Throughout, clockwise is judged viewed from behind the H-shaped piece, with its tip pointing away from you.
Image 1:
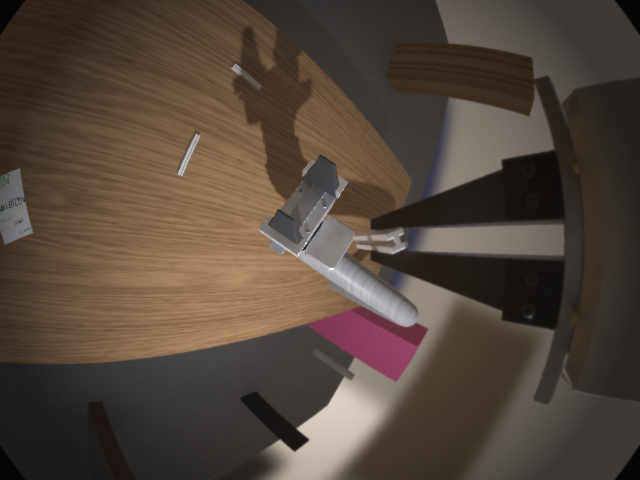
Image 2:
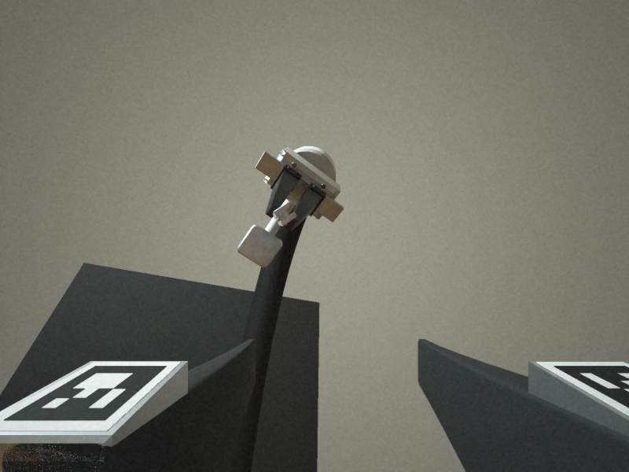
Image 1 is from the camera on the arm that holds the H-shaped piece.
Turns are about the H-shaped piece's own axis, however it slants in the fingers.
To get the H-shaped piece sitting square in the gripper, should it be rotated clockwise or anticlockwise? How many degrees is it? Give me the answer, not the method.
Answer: clockwise, 21°

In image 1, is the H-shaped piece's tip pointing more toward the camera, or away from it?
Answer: away

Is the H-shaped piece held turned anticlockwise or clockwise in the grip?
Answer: anticlockwise
